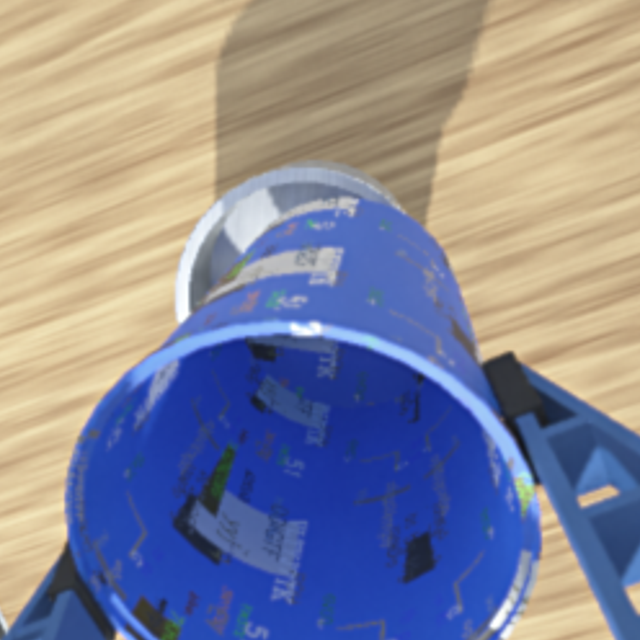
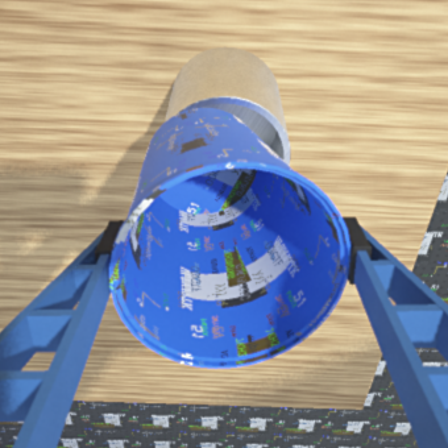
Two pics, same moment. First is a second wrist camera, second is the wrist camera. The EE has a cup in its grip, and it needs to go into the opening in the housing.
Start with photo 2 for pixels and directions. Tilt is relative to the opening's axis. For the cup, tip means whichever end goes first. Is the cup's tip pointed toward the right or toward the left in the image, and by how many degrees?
Toward the left, 8°

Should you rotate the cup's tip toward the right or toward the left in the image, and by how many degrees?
Toward the right, 8°

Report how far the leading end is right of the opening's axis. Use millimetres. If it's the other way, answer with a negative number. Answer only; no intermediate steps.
-10

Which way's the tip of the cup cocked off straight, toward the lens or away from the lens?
Away

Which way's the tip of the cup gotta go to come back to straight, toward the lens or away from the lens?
Toward

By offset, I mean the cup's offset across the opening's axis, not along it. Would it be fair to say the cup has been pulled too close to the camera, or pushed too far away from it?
pulled

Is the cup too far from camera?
No
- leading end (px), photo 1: (345, 309)
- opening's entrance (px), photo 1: (303, 301)
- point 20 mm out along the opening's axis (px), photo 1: (298, 315)
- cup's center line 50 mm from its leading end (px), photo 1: (323, 409)
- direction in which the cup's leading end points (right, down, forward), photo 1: [0.14, -0.46, 0.88]
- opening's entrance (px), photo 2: (224, 158)
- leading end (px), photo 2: (203, 164)
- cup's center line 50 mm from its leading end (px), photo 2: (216, 211)
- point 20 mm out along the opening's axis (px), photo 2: (224, 180)
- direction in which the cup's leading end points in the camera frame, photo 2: [-0.13, -0.42, 0.90]
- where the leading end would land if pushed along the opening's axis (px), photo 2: (204, 151)
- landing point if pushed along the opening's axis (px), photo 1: (345, 300)

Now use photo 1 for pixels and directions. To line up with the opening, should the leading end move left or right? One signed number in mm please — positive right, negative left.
-10
